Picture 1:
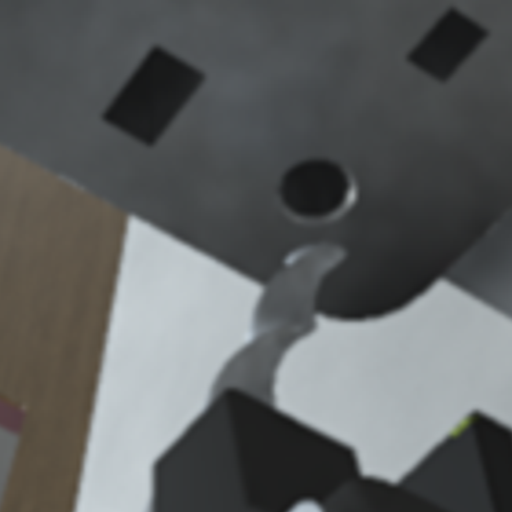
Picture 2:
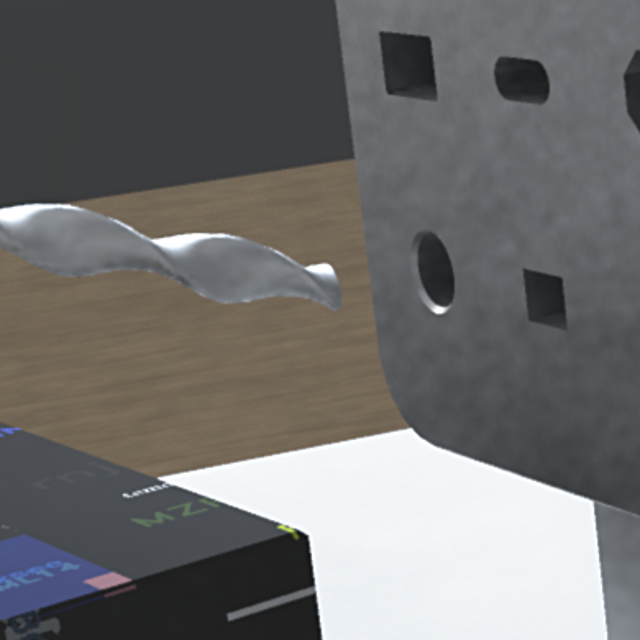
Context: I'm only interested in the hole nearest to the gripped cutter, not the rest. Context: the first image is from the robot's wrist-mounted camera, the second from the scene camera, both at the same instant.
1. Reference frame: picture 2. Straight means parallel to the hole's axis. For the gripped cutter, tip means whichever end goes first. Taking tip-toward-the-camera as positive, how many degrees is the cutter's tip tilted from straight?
-5 degrees
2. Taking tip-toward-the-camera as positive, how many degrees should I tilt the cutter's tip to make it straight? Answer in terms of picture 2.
5 degrees
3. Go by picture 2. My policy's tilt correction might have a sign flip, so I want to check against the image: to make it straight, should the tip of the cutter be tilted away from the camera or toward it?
The tip should be tilted toward the camera.
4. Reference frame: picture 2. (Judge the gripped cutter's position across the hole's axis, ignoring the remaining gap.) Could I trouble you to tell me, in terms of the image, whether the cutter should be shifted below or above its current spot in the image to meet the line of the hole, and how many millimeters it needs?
Below, 1 mm
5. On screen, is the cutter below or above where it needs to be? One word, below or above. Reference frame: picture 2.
above
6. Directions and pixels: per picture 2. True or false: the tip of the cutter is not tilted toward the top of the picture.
True
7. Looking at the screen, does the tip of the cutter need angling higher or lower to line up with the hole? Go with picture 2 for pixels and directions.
Higher
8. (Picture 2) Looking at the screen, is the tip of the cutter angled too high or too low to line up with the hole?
Too low
